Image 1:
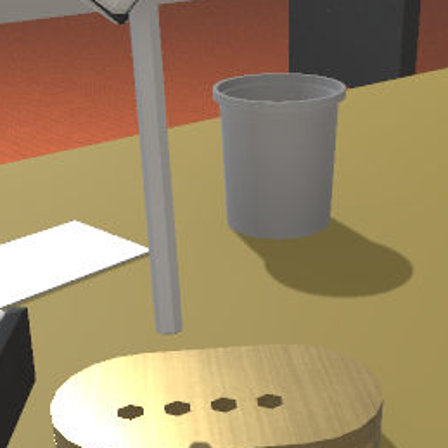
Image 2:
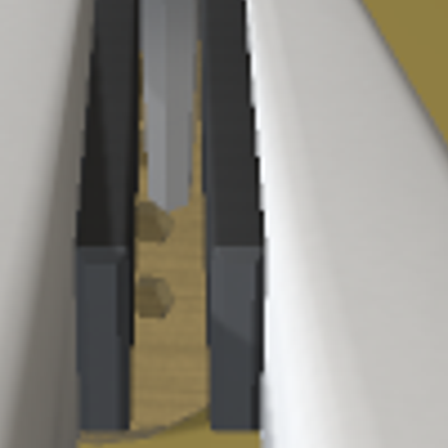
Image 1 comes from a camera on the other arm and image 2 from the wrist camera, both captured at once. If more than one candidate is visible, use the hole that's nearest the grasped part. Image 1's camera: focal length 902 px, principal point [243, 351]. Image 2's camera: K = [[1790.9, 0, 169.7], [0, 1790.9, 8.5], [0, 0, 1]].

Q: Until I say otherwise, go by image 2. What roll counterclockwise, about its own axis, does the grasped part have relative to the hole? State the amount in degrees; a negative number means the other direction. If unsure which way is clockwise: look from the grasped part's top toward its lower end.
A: 20
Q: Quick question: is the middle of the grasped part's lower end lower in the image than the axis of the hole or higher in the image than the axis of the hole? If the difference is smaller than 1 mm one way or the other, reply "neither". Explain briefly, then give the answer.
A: Lower end at [170, 191], hole at [152, 222]
Gap along the axis ≈ 11.9 mm
Pushed straight in, it lands at [138, 226]
Its miss has a component of 5.1 px down in the image
Scale that way ≈ 10.98 px/mm
Offset = 5.1 / 10.98 = 0.5 mm
Answer: neither
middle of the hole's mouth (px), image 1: [177, 408]
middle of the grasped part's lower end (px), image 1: [169, 331]
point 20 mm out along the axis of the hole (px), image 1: [170, 282]
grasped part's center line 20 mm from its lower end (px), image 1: [157, 187]
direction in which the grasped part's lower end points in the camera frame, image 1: [0.06, 0.96, 0.26]
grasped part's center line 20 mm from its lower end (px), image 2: [170, 120]
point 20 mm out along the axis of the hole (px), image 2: [210, 159]
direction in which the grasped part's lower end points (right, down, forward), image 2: [0.00, 0.35, 0.94]
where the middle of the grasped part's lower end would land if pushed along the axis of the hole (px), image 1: [173, 404]
